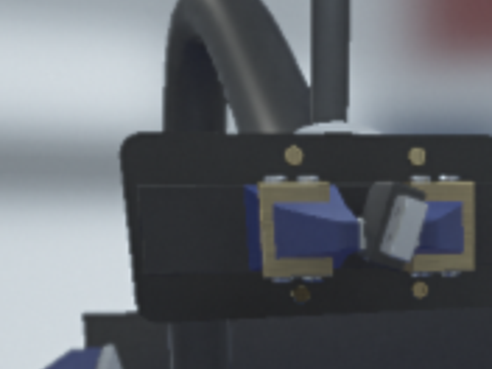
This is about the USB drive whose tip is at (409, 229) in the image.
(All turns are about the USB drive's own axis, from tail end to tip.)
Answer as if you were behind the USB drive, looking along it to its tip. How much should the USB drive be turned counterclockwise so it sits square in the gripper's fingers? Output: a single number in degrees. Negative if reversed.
-20
